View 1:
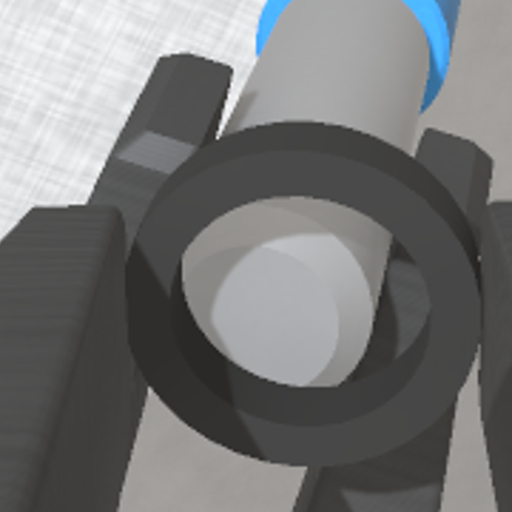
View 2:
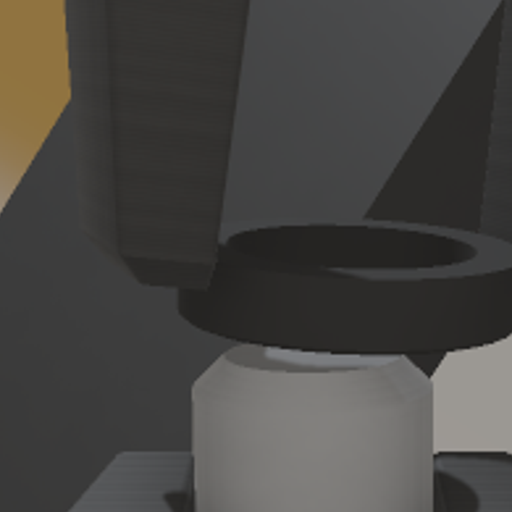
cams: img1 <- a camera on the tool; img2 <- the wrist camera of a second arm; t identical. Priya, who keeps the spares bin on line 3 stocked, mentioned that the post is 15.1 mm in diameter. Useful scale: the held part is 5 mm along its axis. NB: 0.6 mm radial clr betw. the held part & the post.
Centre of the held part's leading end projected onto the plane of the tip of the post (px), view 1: (310, 268)
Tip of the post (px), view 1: (255, 322)
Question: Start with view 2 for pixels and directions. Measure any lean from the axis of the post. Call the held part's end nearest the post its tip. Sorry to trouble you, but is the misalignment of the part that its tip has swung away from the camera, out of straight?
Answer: Yes
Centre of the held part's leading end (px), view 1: (307, 278)
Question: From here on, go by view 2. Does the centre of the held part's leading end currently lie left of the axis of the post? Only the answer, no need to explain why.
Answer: No
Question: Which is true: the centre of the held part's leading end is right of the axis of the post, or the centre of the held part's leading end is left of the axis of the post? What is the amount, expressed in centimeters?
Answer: 0.23 cm right
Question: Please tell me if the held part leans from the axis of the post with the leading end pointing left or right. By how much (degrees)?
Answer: 2.8 degrees left
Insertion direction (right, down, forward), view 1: [0.14, -0.34, 0.93]
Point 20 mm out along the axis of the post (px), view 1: (196, 489)
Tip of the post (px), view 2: (312, 353)
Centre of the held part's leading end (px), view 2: (348, 315)
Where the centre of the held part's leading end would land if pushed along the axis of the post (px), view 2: (348, 337)
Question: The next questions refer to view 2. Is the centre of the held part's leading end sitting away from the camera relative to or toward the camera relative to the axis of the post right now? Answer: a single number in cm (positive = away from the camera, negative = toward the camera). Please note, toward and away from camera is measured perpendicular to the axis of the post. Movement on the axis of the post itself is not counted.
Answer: 0.50
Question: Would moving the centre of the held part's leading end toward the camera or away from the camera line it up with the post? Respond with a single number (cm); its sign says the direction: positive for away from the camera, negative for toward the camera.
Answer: -0.50
